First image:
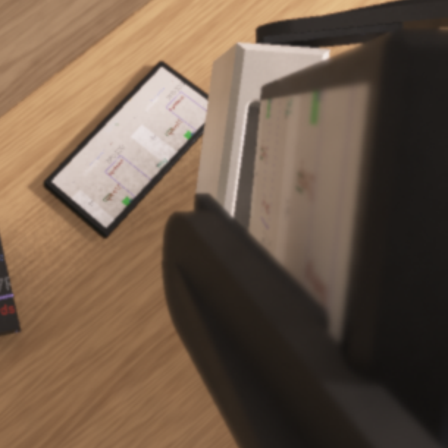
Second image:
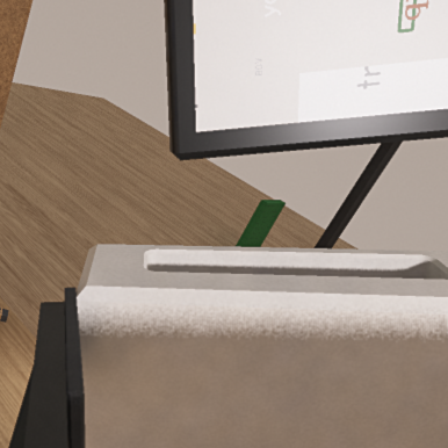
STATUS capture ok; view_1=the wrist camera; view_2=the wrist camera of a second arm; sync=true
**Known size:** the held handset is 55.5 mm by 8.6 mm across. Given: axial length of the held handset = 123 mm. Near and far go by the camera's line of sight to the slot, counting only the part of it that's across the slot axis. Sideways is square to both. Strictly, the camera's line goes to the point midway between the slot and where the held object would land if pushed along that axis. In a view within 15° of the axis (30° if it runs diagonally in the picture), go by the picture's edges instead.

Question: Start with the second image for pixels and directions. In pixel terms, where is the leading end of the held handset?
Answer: [322, 146]
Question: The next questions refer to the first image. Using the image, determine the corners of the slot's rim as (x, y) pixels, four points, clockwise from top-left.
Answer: [249, 100], [286, 103], [260, 295], [223, 290]
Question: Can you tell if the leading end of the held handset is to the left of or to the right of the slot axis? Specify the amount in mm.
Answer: 1.6 mm left
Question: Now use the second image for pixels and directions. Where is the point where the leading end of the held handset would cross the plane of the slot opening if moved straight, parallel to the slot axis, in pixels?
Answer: [302, 259]
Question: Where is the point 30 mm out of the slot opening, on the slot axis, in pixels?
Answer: [314, 108]
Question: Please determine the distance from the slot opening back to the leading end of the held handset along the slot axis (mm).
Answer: 22.8
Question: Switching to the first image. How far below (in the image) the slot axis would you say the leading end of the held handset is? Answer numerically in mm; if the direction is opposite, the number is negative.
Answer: -3.3
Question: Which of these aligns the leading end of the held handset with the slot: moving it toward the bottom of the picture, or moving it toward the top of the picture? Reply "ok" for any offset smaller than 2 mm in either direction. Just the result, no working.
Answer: down
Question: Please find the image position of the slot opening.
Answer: [254, 198]
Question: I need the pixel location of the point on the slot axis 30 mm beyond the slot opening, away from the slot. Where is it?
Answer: [283, 206]
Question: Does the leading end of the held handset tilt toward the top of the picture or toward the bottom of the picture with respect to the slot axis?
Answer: up
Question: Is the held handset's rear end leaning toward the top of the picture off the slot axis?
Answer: no
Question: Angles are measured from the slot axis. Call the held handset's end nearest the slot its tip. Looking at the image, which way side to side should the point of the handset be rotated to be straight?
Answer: Left
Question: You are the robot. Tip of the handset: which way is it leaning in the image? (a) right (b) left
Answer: a
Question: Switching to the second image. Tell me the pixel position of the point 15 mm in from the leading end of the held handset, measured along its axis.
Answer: [326, 60]
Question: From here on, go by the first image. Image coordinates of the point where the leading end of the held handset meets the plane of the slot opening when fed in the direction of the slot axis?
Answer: [249, 187]
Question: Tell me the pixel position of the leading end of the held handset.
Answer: [268, 191]
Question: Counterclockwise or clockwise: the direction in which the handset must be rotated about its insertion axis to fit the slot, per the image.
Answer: clockwise
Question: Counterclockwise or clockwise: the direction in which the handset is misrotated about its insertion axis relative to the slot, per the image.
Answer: counterclockwise
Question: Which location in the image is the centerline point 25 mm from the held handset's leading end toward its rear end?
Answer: [279, 204]
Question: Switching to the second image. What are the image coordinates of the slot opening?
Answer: [289, 263]
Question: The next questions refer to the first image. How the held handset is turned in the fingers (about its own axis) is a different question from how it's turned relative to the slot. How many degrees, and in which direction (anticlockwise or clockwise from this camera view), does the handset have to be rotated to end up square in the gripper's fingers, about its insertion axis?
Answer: 5°, anticlockwise
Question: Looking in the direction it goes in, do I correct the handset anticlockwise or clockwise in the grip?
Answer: anticlockwise
